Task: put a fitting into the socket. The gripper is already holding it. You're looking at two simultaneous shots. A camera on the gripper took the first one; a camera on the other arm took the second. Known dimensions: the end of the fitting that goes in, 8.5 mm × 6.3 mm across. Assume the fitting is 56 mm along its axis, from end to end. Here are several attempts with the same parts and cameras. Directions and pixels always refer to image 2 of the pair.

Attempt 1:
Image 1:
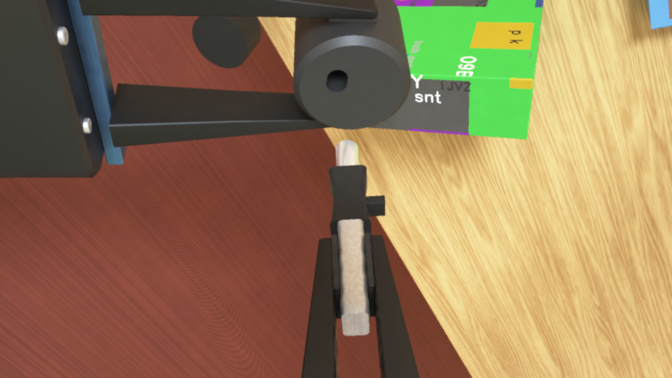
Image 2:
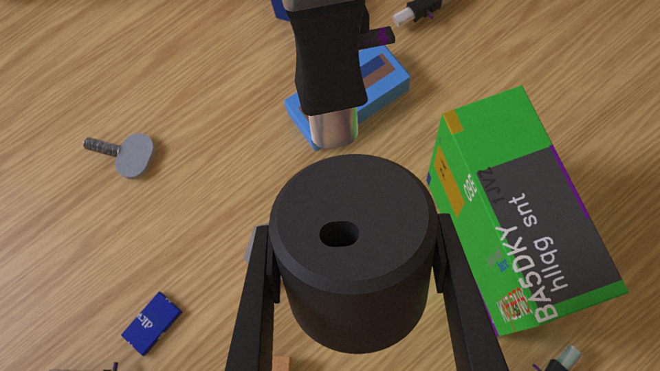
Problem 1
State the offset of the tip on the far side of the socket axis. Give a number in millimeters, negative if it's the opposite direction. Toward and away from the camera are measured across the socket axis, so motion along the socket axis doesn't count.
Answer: +2.0
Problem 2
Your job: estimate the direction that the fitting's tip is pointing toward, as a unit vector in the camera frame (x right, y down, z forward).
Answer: [0.07, 0.60, 0.80]

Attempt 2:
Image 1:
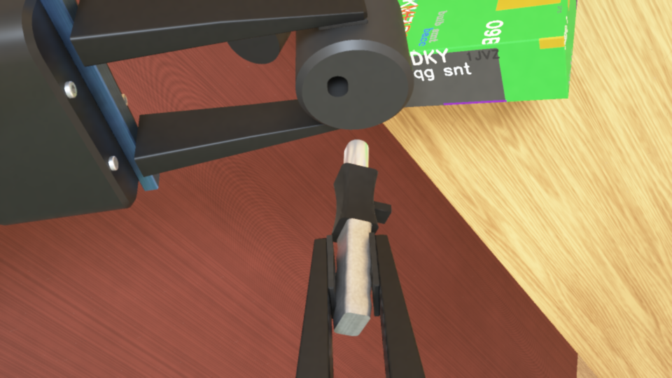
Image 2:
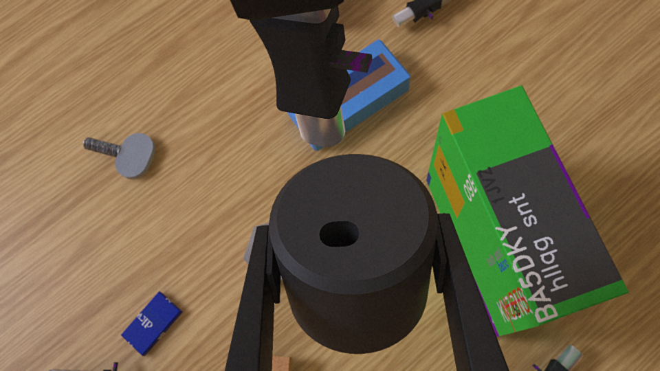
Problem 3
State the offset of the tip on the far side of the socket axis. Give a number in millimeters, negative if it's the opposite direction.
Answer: +4.3
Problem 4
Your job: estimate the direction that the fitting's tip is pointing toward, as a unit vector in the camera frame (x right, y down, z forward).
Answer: [0.13, 0.54, 0.83]

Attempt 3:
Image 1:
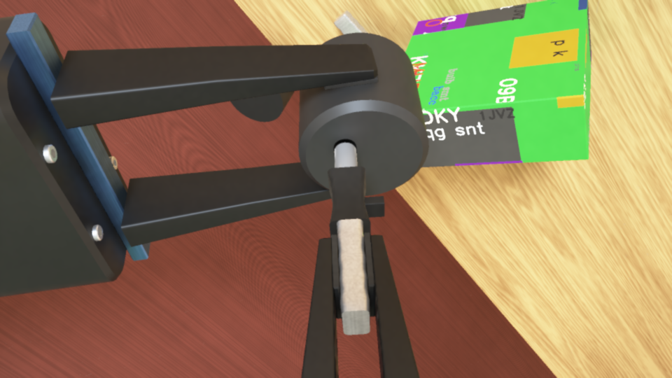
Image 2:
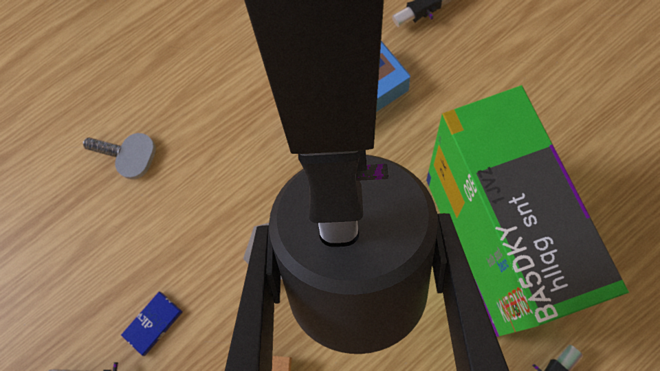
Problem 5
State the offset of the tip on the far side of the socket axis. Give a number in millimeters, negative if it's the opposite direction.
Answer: 0.0
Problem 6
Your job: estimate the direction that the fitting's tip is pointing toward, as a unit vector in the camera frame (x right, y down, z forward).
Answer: [0.07, 0.60, 0.79]

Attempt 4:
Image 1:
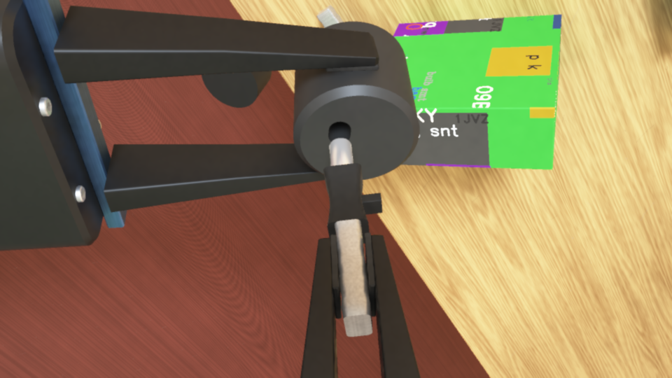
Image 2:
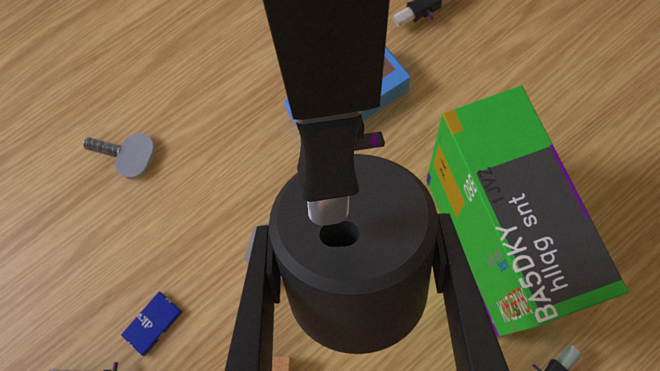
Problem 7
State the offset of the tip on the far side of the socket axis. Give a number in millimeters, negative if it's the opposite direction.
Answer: 0.0
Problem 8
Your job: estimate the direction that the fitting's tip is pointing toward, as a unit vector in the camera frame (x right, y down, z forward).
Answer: [0.01, 0.64, 0.77]
